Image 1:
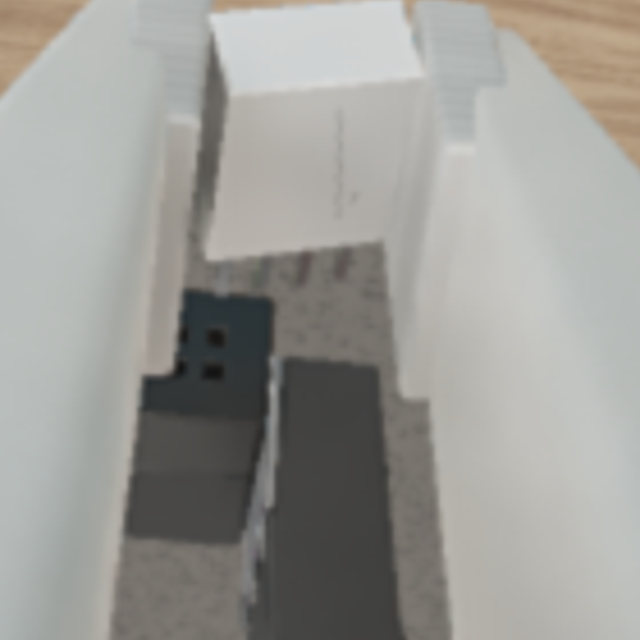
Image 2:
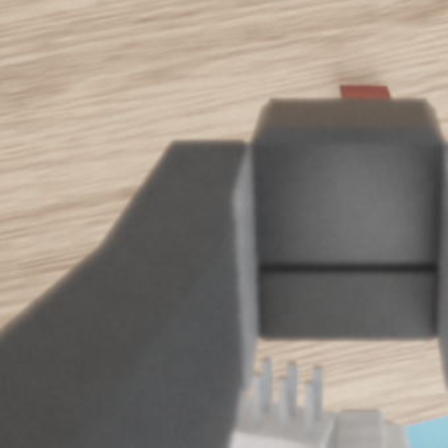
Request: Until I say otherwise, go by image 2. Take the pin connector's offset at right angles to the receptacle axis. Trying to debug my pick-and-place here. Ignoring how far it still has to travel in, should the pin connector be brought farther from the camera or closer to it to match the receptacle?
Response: Closer

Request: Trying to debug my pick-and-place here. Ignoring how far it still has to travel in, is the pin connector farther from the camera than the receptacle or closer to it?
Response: Farther

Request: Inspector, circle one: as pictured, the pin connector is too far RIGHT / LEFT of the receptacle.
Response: Left

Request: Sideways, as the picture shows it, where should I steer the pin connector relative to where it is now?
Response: Further right
